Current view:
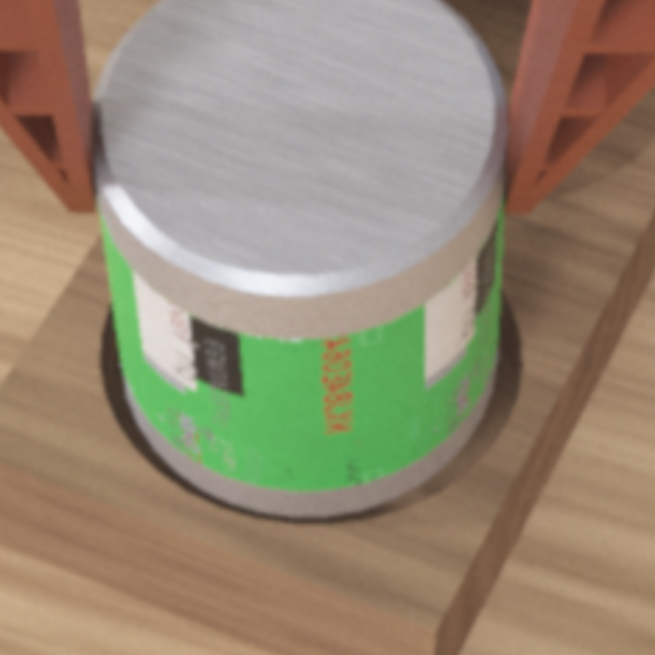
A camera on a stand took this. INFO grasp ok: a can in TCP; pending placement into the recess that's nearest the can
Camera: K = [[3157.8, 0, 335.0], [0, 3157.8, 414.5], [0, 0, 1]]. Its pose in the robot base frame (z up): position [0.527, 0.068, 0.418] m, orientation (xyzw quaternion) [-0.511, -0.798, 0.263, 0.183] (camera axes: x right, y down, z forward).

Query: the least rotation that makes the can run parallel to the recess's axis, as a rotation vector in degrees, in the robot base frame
[0, -7, 0]
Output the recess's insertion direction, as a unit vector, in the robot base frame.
[0.00, 0.00, -1.00]
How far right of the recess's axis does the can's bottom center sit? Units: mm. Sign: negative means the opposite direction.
-0.3
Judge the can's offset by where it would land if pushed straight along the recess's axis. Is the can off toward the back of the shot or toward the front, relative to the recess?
Toward the front
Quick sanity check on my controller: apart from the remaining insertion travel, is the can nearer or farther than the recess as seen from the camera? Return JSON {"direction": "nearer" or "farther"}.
{"direction": "nearer"}
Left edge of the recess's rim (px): (100, 346)
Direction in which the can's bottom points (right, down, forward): [0.02, 0.51, 0.86]
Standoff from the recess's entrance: 5.5 mm
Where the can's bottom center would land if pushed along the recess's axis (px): (309, 379)
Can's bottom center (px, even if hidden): (309, 359)
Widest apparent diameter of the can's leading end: 347 px
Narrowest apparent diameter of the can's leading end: 293 px
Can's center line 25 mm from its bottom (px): (305, 278)
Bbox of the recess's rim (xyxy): [100, 193, 522, 524]
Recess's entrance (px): (311, 352)
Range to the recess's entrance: 54.0 cm
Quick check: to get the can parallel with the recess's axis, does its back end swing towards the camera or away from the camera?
Away
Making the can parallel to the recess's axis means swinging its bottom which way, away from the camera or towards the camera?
Towards
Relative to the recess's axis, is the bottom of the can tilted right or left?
Right
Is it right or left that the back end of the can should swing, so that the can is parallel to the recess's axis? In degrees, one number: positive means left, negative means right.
-2
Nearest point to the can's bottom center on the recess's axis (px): (312, 332)
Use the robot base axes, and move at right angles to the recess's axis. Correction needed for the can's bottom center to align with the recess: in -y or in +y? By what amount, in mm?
2.1 mm -y
